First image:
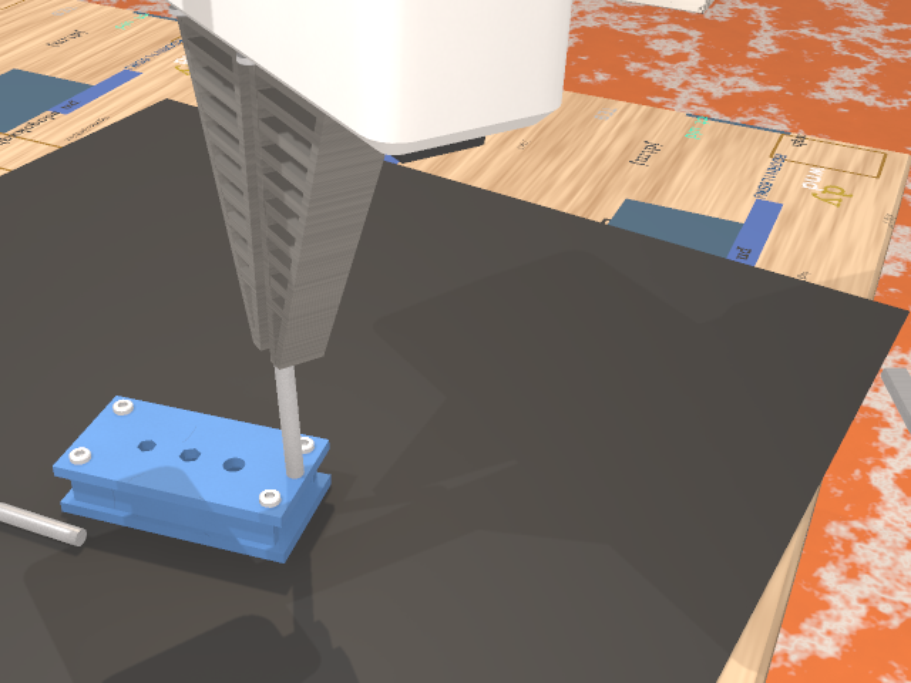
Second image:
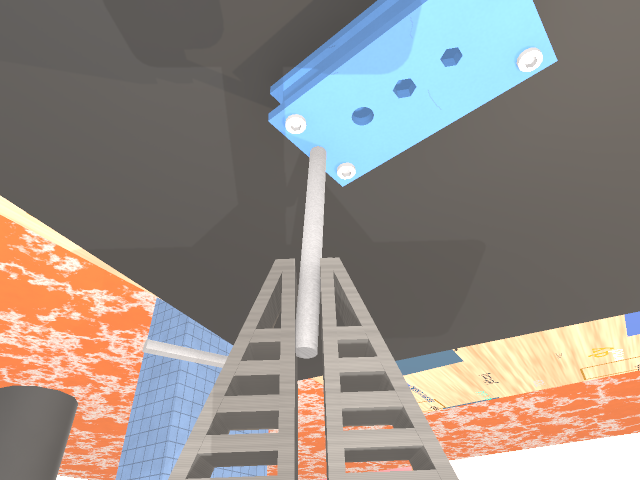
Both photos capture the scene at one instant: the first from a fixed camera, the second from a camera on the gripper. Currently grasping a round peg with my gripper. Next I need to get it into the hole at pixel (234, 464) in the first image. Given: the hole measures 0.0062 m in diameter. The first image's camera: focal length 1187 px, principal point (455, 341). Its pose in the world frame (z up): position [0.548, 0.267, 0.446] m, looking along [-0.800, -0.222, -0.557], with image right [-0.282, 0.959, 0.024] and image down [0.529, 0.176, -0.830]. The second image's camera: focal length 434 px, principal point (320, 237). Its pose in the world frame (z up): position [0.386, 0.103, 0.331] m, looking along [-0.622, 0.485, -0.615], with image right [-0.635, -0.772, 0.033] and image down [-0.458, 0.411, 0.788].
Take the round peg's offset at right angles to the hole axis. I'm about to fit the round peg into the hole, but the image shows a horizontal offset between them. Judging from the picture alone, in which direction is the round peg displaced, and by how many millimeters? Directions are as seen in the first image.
Right, 16.6 mm.
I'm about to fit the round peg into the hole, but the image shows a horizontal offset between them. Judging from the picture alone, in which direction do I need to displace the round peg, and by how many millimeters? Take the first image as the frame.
Left, 16.6 mm.
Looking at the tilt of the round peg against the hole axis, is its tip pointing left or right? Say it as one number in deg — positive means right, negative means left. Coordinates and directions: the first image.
1.7
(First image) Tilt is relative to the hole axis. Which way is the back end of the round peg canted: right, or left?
It's canted left.
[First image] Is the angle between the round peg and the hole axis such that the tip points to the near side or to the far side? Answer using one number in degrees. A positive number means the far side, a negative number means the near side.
5.2
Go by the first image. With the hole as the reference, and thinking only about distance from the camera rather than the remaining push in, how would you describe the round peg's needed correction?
Further from the camera
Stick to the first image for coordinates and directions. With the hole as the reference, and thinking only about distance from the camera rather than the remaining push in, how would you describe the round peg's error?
Closer to the camera than the target
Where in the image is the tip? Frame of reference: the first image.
(295, 472)
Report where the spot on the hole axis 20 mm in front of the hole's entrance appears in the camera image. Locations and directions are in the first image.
(228, 407)
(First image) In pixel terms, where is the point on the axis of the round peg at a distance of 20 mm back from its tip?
(289, 419)
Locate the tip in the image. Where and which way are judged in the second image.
(318, 152)
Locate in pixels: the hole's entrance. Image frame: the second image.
(362, 116)
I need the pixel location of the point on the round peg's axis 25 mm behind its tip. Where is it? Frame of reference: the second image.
(314, 211)
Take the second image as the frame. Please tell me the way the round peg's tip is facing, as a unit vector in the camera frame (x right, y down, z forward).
[0.04, -0.75, 0.66]
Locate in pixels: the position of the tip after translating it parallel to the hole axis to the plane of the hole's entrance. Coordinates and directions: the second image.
(318, 152)
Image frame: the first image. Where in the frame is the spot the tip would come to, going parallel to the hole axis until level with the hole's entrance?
(295, 473)
